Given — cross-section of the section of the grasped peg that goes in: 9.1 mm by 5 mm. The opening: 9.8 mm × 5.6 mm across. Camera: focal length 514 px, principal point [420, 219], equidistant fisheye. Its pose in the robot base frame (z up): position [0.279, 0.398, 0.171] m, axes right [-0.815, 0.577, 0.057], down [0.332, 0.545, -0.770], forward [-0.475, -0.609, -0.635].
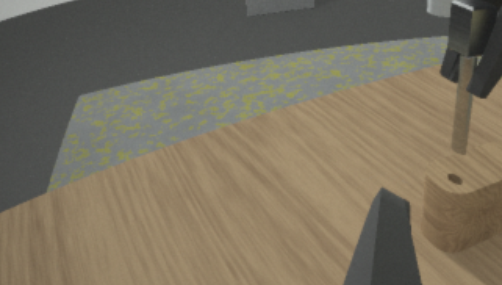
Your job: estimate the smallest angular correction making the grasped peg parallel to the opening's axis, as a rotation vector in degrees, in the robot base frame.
[0, 0, 0]
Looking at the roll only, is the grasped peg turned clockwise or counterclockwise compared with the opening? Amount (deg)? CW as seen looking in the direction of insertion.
Hard to tell from this view: somewhere between 29° clockwise and 4° counterclockwise. I'd look again from closer, or from another side.
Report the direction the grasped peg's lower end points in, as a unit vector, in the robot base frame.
[0.00, 0.00, -1.00]
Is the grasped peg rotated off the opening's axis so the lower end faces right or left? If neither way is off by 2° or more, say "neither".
neither
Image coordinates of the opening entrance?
[455, 179]
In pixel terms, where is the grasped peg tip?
[458, 149]
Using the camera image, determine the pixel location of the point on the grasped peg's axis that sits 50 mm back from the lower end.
[470, 43]
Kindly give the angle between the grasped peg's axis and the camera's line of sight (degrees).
59°
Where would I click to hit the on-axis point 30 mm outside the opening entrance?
[461, 122]
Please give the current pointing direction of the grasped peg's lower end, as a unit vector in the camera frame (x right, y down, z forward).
[-0.06, 0.77, 0.64]
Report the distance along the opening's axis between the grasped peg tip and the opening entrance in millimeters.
15.9 mm
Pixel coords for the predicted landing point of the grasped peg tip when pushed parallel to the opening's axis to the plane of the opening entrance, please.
[455, 178]
